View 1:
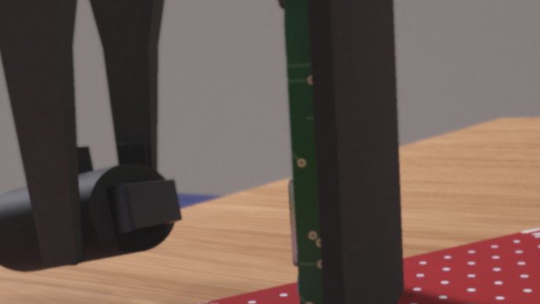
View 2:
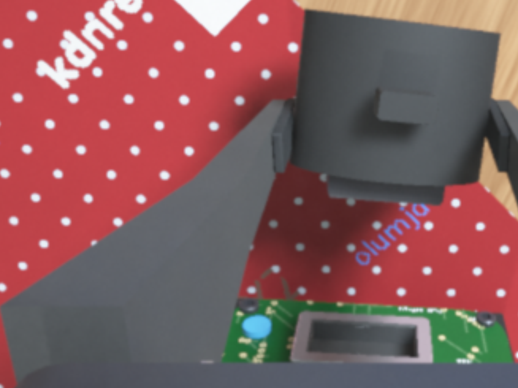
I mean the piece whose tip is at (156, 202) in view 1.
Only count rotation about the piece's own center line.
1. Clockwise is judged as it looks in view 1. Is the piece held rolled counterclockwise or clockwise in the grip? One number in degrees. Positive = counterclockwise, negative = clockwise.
-8
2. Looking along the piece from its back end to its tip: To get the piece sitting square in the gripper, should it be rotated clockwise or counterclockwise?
clockwise
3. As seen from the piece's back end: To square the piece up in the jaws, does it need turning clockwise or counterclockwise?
clockwise
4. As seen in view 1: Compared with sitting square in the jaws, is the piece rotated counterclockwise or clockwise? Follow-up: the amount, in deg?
clockwise, 8°
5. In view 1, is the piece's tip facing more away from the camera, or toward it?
toward
